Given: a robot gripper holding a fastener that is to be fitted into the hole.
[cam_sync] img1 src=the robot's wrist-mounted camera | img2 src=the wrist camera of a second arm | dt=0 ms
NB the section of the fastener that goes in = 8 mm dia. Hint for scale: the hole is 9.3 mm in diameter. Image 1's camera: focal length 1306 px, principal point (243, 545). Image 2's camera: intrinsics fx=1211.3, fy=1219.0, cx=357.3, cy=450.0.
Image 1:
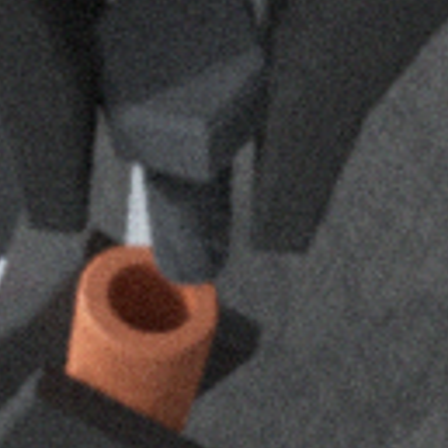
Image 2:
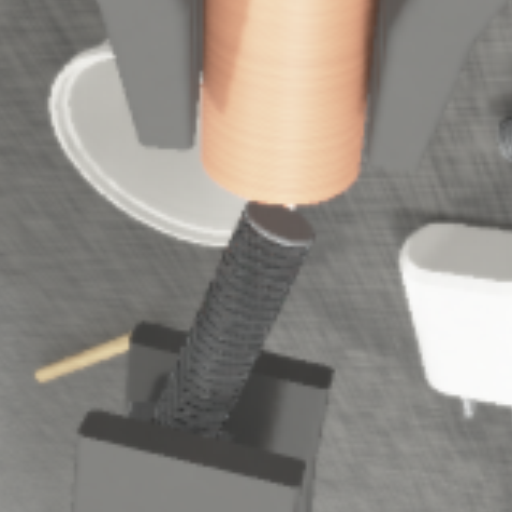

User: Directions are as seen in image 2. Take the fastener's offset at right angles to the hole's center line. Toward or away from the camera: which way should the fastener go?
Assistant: Toward the camera
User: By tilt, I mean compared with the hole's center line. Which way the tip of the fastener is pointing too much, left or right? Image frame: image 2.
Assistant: It points too much to the right.
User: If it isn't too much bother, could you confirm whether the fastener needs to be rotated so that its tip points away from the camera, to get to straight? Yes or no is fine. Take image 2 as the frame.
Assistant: No
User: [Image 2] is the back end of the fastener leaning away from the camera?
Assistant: no
